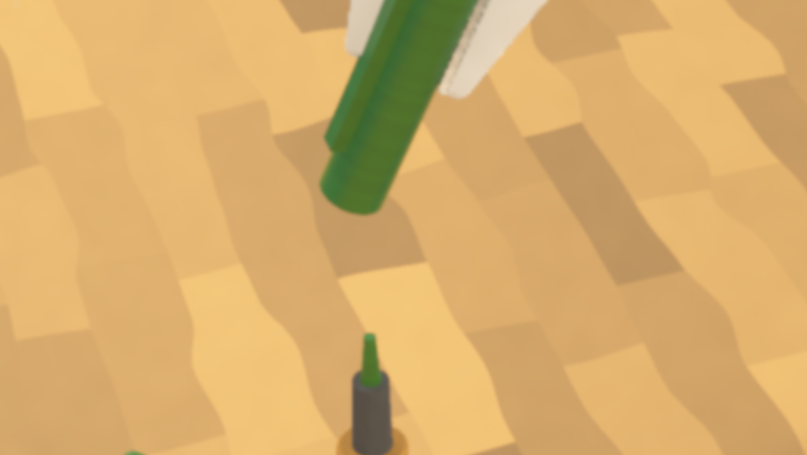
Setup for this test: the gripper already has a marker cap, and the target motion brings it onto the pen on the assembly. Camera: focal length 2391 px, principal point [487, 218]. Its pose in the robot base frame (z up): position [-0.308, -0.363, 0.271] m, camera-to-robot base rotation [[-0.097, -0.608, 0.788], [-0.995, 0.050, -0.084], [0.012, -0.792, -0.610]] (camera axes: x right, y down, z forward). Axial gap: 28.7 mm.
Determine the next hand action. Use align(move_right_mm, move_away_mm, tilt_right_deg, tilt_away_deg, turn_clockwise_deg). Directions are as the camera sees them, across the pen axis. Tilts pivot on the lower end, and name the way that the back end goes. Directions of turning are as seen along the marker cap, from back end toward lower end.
align(2.2, 1.3, -20, 3, 0)
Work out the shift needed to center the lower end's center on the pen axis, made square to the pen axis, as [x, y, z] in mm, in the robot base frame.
[1.2, -2.3, 0.0]
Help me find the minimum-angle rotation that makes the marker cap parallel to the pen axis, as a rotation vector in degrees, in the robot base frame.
[-20, 4, 0]
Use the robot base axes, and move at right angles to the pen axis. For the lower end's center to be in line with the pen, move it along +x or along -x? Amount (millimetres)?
1.2 mm +x
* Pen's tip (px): [369, 336]
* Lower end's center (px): [351, 192]
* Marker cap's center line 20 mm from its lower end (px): [397, 89]
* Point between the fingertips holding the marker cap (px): [406, 67]
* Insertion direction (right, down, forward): [-0.01, 0.79, 0.61]
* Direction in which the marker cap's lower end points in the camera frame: [-0.36, 0.72, 0.60]
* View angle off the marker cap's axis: 53°
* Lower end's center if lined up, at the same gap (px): [366, 187]
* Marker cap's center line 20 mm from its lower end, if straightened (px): [347, 79]
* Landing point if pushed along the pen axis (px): [355, 342]
